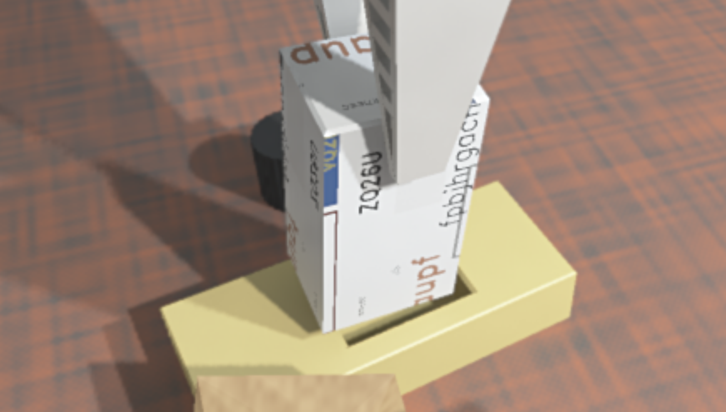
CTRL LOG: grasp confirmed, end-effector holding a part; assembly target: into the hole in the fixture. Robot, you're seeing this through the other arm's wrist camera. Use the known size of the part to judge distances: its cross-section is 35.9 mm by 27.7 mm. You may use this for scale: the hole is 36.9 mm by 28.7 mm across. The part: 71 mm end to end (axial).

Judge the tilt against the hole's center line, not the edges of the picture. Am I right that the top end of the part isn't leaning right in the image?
No

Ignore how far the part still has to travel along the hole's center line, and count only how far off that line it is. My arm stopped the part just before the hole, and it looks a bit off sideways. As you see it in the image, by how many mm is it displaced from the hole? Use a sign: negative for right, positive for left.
+4.8 mm

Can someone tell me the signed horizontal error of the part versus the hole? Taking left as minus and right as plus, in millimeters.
-4.8 mm

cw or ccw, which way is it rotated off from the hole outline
cw

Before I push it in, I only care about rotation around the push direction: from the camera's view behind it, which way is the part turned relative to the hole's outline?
Clockwise

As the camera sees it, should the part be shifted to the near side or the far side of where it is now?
the far side

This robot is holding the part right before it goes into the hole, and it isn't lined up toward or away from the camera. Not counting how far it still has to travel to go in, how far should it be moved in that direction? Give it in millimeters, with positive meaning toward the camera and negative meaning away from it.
-1.9 mm

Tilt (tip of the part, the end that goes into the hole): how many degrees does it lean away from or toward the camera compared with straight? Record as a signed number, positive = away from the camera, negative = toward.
4°

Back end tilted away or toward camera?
toward

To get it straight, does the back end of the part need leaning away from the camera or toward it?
Away from the camera
